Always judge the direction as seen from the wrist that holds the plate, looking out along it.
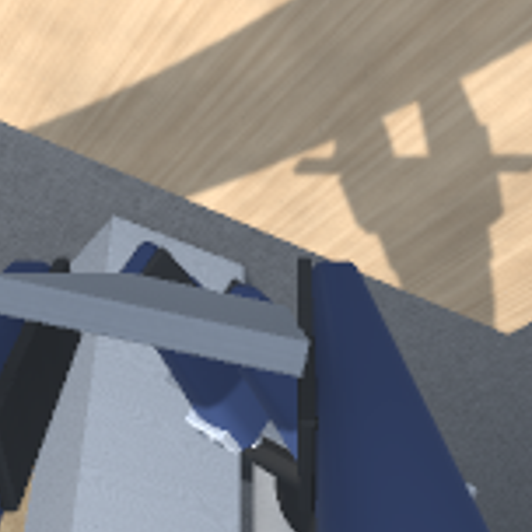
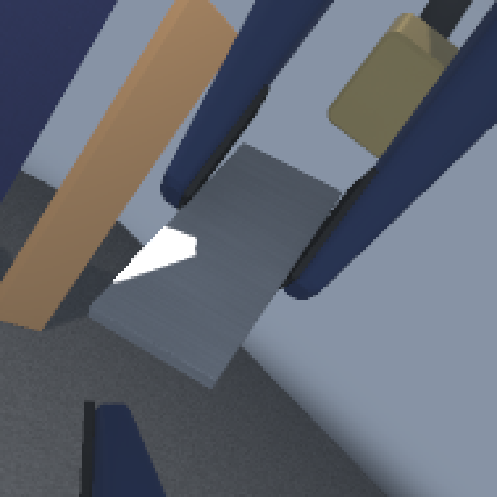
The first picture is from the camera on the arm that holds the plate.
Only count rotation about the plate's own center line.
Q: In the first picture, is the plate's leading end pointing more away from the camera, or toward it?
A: away
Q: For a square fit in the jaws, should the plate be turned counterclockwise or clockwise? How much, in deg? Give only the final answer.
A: counterclockwise, 12°
